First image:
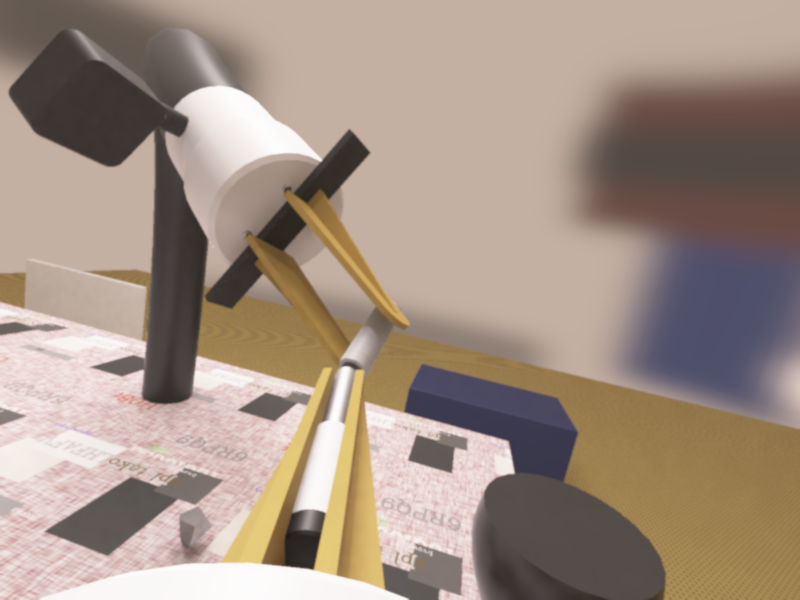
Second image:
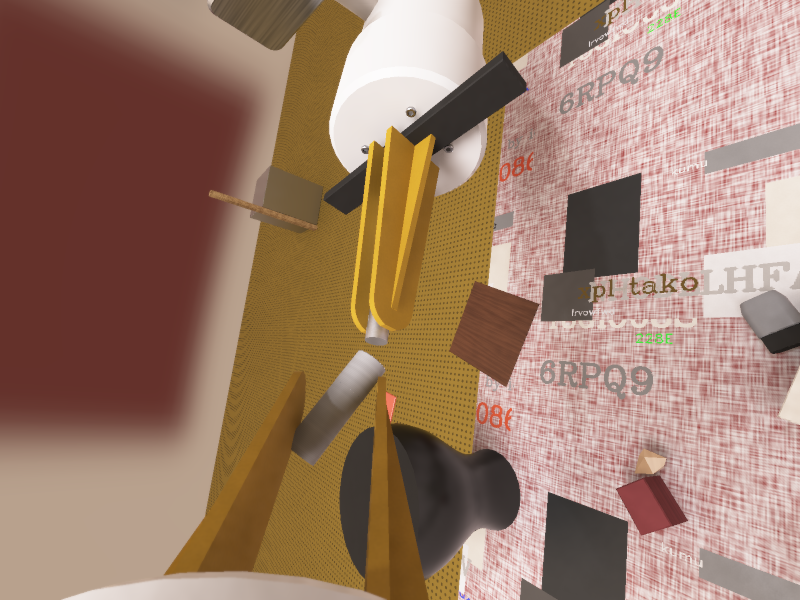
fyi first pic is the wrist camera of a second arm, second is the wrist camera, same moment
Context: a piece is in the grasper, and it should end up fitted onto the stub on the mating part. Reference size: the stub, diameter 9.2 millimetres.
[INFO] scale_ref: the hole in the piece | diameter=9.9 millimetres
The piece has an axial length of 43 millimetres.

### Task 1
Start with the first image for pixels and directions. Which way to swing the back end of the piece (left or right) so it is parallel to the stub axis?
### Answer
left
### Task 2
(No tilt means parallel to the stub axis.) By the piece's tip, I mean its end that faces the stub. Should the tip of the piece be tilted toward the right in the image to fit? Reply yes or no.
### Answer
yes
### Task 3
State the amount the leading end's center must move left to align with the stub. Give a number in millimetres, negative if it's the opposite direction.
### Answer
2
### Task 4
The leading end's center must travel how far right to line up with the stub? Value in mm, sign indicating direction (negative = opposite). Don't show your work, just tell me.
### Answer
-2
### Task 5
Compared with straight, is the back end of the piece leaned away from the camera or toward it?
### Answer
Toward the camera
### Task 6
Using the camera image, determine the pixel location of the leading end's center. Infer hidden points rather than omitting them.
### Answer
(352, 370)
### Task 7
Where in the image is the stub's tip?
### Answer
(346, 376)
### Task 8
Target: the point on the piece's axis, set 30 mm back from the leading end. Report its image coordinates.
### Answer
(379, 325)
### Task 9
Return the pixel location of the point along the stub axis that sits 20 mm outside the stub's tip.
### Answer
(351, 355)
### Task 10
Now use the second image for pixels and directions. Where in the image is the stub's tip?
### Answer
(376, 341)
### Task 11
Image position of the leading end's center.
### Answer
(372, 360)
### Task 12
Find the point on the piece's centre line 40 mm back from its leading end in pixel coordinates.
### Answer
(304, 446)
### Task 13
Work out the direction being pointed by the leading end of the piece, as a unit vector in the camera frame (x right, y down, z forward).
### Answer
[0.58, -0.73, 0.36]
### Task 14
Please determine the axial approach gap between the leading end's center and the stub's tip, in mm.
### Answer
8 mm
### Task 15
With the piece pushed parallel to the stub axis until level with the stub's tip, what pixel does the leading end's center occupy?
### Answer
(375, 342)
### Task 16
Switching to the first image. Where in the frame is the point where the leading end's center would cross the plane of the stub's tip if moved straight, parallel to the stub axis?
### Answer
(350, 379)
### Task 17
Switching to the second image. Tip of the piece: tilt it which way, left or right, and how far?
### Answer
29° to the left
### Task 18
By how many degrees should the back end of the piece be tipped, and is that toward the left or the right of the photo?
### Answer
29°, toward the right.
